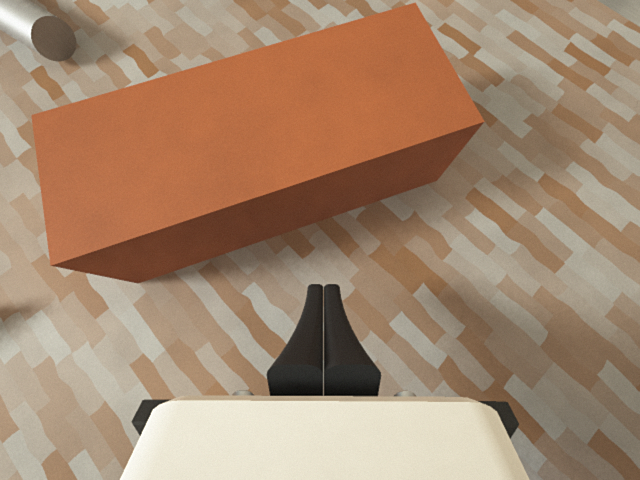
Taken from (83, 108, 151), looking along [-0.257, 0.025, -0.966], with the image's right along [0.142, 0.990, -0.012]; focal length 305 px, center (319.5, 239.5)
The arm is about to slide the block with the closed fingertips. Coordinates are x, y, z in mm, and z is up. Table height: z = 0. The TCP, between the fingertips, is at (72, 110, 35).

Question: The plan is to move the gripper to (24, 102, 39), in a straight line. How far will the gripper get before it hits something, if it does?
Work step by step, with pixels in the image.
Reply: Path of the gripper's tip: (323, 291) to (286, 176)
Height above the table: 35 mm to 39 mm
After 35 mm, a finger hits the block at (282, 198).
Answer: About 35 mm

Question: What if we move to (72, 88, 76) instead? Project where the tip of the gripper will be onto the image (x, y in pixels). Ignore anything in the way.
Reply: (235, 289)

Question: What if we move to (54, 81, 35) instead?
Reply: (243, 256)
